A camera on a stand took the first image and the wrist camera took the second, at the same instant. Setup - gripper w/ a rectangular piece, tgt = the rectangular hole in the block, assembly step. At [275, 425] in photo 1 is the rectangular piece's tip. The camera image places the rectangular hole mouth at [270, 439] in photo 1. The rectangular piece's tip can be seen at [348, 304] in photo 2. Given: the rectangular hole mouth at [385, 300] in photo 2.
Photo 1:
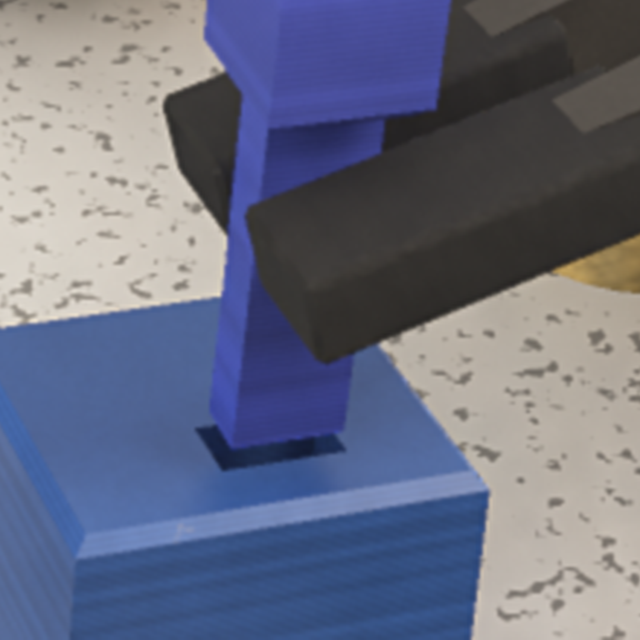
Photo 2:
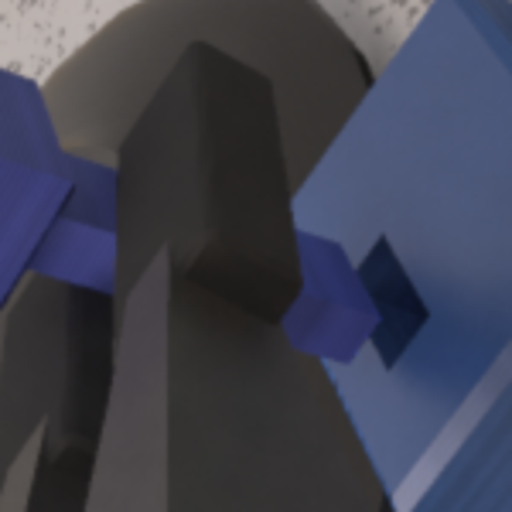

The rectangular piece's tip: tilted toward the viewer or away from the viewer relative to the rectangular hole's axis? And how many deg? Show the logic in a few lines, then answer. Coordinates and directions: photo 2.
Tip at [348, 304]
20 mm back along its center line: [122, 232]
If it were straight, that would be at [128, 222]
The difference has a component of 2.5 px away from the viewer
At about 7.0 px/mm, that's 2.5 / 7.0 = 0.4 mm
Its rear end leans asin(0.4 / 20) = 1° that way, so its tip points toward the viewer
So: 1° toward

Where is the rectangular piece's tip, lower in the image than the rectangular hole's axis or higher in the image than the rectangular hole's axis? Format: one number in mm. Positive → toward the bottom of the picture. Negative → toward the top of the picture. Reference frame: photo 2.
1.2

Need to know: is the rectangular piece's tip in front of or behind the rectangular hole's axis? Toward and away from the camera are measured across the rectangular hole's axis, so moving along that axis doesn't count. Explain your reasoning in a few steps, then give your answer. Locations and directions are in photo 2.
Photo 2: tip at [348, 304], rectangular hole at [385, 300]
Photo 1: tip at [275, 425], rectangular hole at [270, 439]
Let g be the gap along the axis, d the offset away from photo 2's camera, and s the offset downward in photo 2
s ≈ 1.2 mm
In photo 2 it looks 2.5 mm out along the axis: 0.8 g + 0.6 d = 2.5
In photo 1 it looks 1.0 mm out along the axis: 0.83 g - 0.45 d - 0.33 s = 1.0
Solving: g = 2.3 mm, d = 1.1 mm
So: Behind

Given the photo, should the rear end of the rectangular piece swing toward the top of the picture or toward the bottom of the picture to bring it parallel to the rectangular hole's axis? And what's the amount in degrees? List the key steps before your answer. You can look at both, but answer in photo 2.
Tip at [348, 304]
20 mm back along its center line: [122, 232]
If it were straight, that would be at [128, 222]
The difference has a component of 11.4 px toward the bottom of the picture
At about 14.59 px/mm, that's 11.4 / 14.59 = 0.8 mm
Its rear end leans asin(0.8 / 20) = 2° that way, so its tip points toward the top of the picture
So: 2° up
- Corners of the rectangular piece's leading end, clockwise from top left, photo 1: [208, 415], [319, 398], [343, 435], [231, 452]
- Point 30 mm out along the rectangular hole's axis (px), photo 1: [305, 68]
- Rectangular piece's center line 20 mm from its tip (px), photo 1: [304, 185]
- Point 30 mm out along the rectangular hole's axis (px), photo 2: [48, 175]
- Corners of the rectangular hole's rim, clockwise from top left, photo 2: [382, 232], [430, 315], [388, 372], [343, 287]
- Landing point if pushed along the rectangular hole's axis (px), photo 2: [371, 312]
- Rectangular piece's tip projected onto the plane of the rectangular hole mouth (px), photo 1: [273, 452]

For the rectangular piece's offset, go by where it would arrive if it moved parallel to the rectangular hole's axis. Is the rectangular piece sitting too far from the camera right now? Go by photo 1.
No

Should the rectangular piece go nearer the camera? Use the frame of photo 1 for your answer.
No
